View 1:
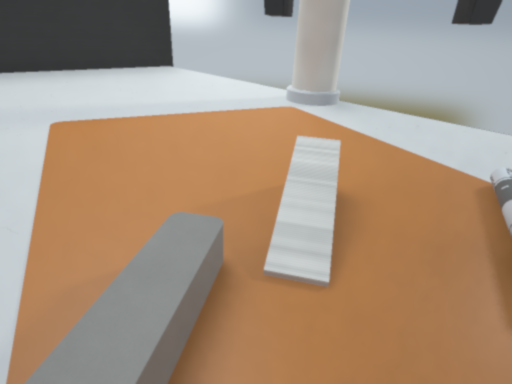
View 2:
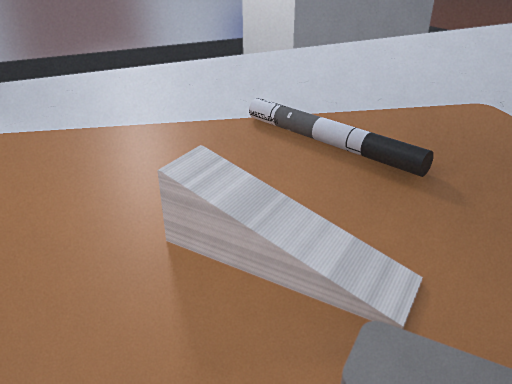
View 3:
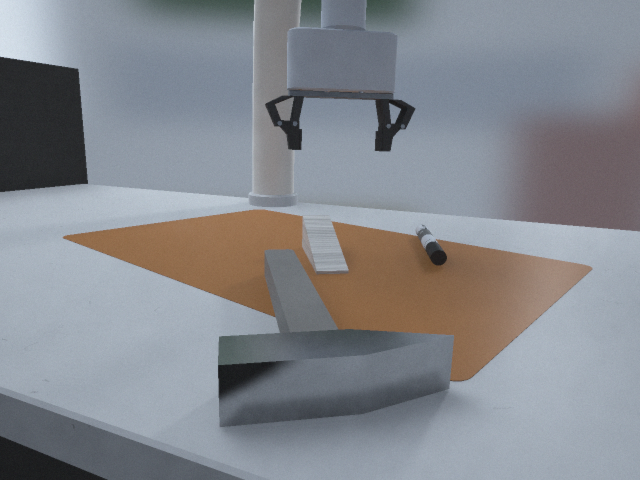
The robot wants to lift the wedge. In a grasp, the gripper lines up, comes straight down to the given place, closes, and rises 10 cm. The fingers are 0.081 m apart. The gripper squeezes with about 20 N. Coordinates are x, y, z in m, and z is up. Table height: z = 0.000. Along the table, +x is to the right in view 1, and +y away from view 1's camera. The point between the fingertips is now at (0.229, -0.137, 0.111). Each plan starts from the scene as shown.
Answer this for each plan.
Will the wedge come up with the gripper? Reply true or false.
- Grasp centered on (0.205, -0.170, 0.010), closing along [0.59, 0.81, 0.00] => false
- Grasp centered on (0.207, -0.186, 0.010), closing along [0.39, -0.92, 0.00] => false
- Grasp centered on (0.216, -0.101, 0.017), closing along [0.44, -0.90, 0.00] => false
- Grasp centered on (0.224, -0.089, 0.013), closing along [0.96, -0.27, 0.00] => false
